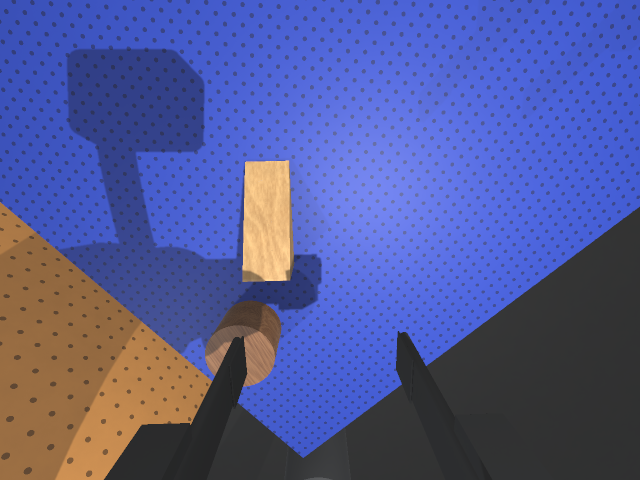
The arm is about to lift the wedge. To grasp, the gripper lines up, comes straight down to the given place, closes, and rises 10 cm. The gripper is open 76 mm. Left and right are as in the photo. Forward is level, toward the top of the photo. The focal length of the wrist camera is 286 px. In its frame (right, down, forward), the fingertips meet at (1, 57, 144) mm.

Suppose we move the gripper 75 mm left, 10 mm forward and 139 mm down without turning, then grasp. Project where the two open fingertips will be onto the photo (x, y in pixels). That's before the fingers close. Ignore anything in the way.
(201, 256) and (280, 253)

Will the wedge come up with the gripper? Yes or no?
No

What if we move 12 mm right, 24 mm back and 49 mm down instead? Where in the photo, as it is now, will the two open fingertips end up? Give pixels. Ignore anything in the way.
(282, 340) and (392, 337)

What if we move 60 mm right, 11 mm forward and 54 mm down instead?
(351, 290) and (463, 287)

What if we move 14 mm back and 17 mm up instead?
(238, 404) and (405, 399)

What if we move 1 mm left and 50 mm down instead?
(262, 308) and (375, 305)

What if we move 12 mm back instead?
(247, 375) and (395, 371)

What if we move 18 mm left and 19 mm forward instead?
(206, 320) and (362, 316)

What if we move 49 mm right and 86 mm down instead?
(333, 287) and (429, 284)
